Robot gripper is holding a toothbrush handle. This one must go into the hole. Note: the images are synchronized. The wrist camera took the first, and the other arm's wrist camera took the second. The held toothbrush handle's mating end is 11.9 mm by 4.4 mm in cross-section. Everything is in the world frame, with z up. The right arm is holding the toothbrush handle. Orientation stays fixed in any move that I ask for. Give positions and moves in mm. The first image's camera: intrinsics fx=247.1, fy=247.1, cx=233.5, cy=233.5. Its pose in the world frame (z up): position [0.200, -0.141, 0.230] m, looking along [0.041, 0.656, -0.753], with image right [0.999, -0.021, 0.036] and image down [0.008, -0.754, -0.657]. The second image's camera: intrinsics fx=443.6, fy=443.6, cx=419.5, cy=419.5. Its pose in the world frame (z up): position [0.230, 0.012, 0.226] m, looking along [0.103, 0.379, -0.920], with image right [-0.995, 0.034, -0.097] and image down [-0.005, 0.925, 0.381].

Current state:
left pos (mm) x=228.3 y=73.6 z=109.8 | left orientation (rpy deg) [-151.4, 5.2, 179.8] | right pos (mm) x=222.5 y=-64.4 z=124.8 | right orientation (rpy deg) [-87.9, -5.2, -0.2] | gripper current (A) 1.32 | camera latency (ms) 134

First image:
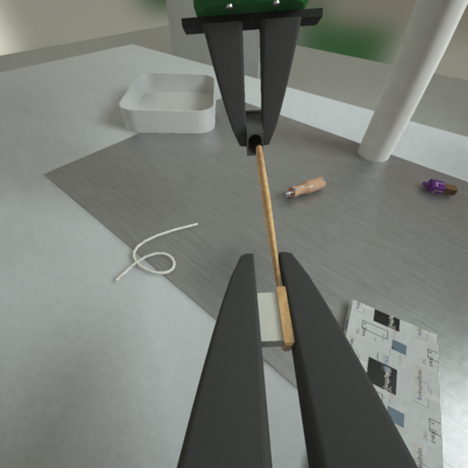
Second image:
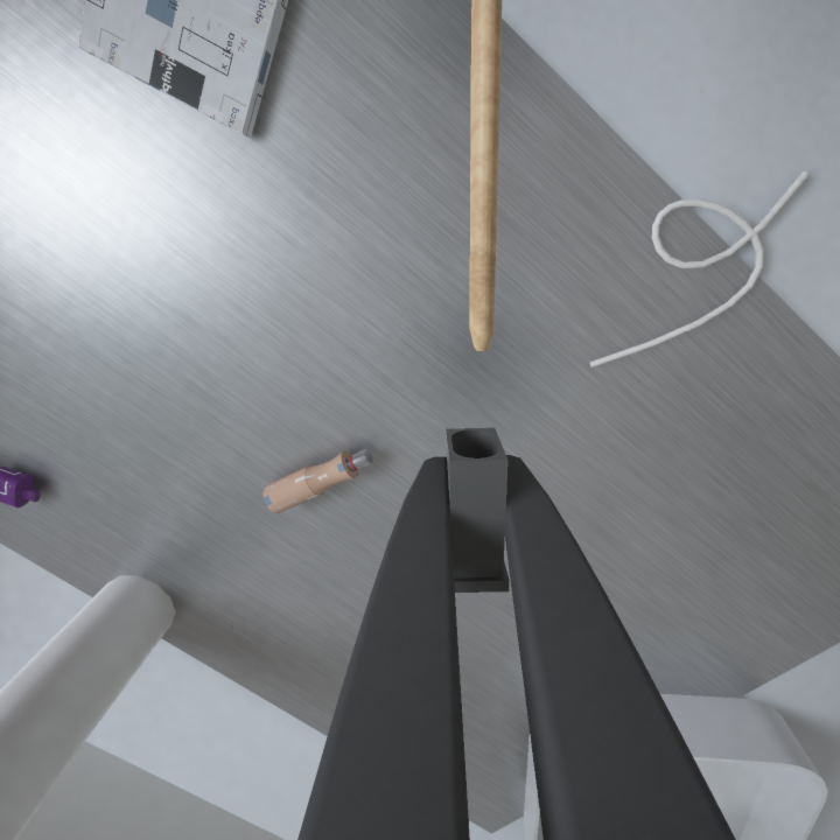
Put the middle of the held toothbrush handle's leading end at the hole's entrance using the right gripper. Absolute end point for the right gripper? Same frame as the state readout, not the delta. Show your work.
Now at x=222.5 y=-64.4 z=124.8
Move by x=0.9 y=29.2 z=-12.3
x: 222.5 + 0.9 = 223.4
y: -64.4 + 29.2 = -35.2
z: 124.8 - 12.3 = 112.5
So: x=223.4 y=-35.2 z=112.5
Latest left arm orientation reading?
[-151.4, 5.2, 179.8]
